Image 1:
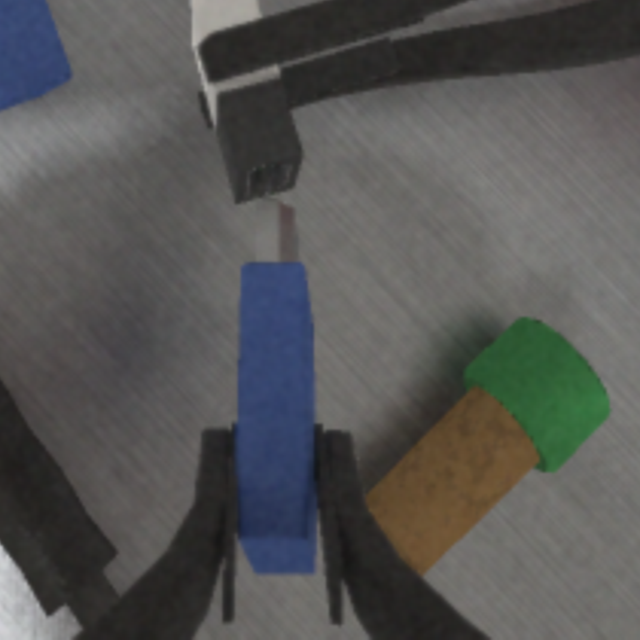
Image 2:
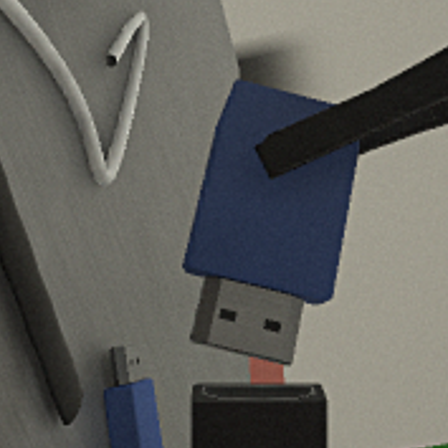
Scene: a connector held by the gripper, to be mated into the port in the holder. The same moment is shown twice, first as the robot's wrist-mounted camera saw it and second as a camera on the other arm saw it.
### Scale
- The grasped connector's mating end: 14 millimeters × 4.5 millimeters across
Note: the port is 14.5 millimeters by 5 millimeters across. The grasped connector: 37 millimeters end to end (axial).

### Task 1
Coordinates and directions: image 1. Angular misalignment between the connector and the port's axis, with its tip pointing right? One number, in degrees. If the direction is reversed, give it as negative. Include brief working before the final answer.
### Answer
Tip at [279, 224]
30 mm back along its center line: [279, 486]
If it were straight, that would be at [352, 483]
The difference has a component of 69.6 px left
At about 9.02 px/mm, that's 69.6 / 9.02 = 7.7 mm
Its back end leans asin(7.7 / 30) = 15° that way, so its tip points right
=> 15
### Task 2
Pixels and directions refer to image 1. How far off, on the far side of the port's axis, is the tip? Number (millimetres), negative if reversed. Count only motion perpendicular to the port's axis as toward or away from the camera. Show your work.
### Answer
Image 1: tip at [279, 224], port at [267, 180]
Image 2: tip at [241, 353], port at [258, 392]
Let g be the gap along the axis, d the offset away from image 1's camera, and s the offset to the right in image 1
s ≈ -0.1 mm
In image 1 it looks 5.5 mm out along the axis: 0.98 g + 0.22 d = 5.5
In image 2 it looks -2.3 mm across the axis (right is positive): -0.99 d + 0.14 s = -2.3
Solving: g = 5.1 mm, d = 2.3 mm
=> 2.3
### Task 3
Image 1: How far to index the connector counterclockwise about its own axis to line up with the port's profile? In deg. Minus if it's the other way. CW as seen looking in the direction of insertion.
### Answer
-6
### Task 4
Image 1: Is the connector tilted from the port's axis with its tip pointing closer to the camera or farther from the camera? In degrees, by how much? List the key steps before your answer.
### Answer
If it were straight, the connector would be seen about 80° from end-on
It's seen about 65° from end-on
Its back end leans 80 - 65 = 15° closer to the camera, so its tip points farther from the camera
=> 15° farther
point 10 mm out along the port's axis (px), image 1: [290, 259]
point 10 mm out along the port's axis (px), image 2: [257, 316]
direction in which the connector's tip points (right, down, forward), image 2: [-0.22, 0.91, -0.35]
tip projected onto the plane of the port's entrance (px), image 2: [241, 392]
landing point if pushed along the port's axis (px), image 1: [268, 184]
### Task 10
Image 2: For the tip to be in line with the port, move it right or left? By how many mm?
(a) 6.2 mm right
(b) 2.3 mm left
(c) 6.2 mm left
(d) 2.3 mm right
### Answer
d
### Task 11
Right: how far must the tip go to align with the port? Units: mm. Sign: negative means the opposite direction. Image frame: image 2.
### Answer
2.3
